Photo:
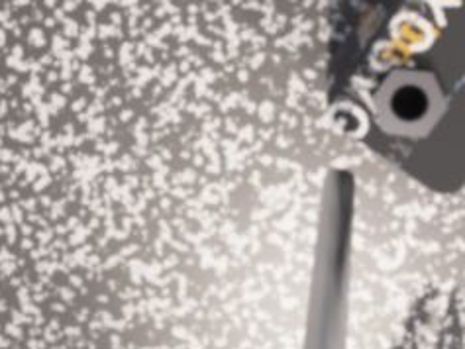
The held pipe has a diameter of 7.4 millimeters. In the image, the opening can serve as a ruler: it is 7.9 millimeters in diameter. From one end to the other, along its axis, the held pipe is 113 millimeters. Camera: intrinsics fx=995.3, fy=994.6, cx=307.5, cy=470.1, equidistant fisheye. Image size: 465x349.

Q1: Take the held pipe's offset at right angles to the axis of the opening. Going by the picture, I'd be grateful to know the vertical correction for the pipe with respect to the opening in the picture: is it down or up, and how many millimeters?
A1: Up, 16 mm
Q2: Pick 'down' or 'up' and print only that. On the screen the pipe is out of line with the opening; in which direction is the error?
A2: down
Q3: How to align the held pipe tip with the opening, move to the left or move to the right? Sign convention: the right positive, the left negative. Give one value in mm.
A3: 15
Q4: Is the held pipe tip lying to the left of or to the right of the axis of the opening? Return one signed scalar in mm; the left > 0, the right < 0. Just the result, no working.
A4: 15
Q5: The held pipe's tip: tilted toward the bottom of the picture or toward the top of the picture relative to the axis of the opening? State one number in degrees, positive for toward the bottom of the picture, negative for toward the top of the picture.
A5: -14
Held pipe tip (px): (339, 182)
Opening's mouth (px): (409, 103)
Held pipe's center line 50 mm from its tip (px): (326, 324)
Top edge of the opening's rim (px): (410, 85)
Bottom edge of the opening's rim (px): (409, 120)
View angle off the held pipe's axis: 29°
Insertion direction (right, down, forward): [0.02, -0.53, 0.85]
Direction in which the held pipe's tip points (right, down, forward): [0.07, -0.71, 0.70]
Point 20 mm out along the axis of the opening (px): (417, 122)
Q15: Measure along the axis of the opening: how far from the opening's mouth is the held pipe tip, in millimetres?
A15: Unclear when looking along the axis: about 4 to 27 mm. A look from the side would help.
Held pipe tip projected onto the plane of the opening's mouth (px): (339, 173)
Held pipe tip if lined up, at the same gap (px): (412, 110)
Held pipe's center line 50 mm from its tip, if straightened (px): (341, 262)
